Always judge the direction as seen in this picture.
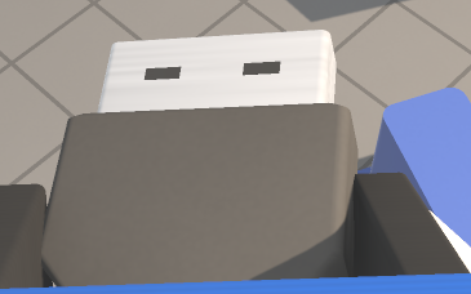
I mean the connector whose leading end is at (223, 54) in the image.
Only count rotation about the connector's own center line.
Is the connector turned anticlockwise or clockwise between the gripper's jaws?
anticlockwise
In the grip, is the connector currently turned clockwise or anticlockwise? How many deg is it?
anticlockwise, 13°
